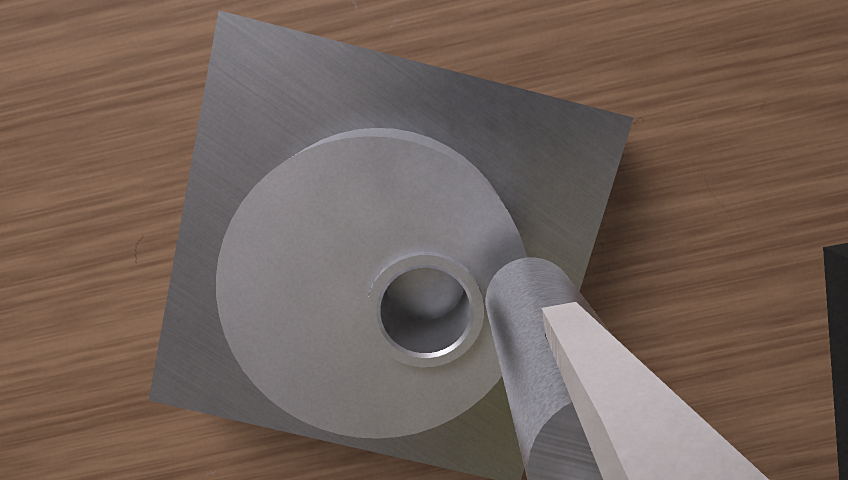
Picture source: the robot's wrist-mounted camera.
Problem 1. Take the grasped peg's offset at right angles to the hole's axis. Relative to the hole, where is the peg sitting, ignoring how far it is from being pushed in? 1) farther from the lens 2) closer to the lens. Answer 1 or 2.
2
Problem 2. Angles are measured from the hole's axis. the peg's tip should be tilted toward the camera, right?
yes
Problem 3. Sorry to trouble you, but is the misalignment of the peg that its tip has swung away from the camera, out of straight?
Yes
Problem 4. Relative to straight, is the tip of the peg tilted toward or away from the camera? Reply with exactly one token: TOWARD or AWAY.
AWAY
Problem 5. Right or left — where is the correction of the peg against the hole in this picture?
Left
